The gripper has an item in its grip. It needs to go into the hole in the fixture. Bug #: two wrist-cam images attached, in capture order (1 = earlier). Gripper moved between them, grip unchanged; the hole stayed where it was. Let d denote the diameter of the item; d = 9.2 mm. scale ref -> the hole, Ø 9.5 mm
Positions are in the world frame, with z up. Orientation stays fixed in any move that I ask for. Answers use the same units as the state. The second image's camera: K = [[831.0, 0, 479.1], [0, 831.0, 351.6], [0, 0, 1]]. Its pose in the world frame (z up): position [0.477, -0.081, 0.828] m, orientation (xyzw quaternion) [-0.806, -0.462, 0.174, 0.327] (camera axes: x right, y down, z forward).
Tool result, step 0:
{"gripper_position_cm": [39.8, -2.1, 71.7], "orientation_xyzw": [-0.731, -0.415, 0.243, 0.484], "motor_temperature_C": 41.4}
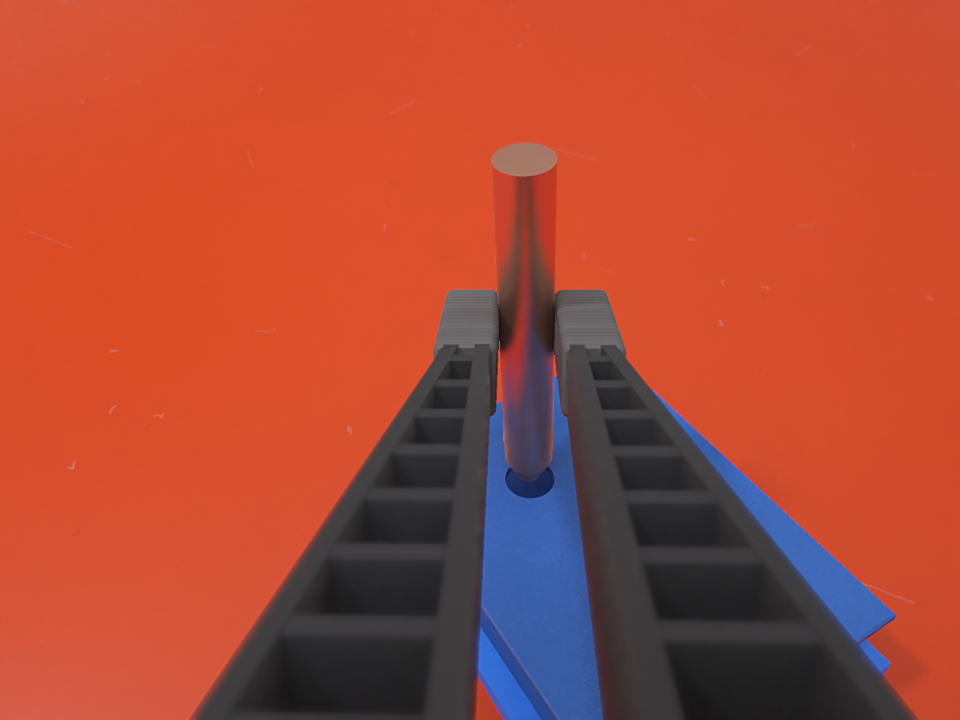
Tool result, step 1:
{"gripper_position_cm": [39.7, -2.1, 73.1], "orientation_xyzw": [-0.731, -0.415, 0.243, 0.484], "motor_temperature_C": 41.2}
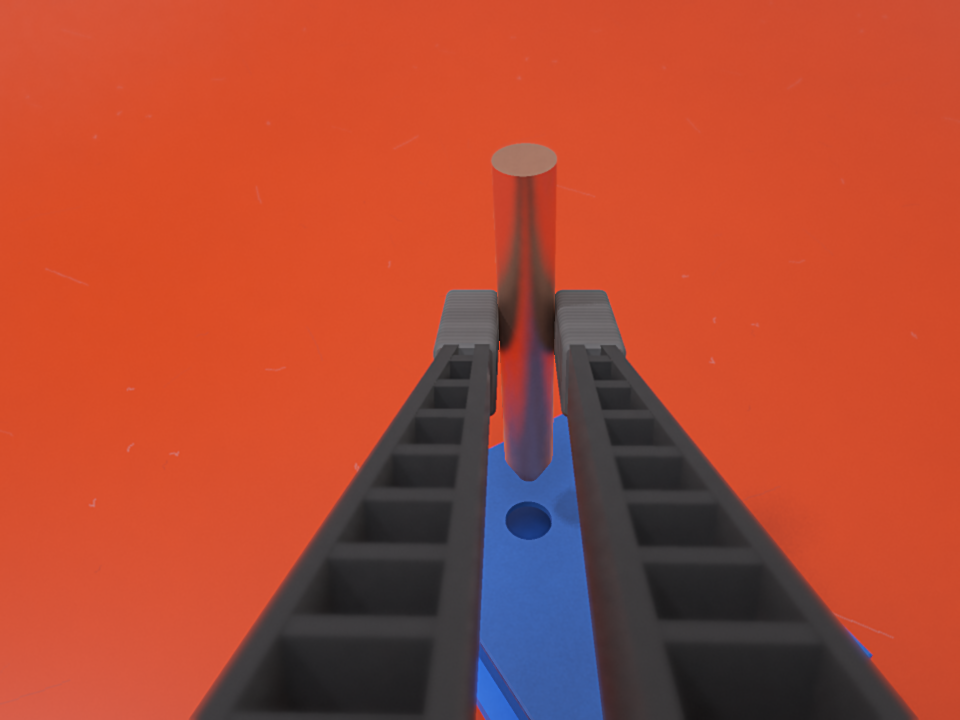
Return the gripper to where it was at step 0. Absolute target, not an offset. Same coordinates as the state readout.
[39.8, -2.1, 71.7]
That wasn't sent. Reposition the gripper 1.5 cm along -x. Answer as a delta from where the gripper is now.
[-1.5, 0.0, 0.0]
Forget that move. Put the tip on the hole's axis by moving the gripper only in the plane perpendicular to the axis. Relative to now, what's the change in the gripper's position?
[0.1, -0.1, 0.0]
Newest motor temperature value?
41.2 C
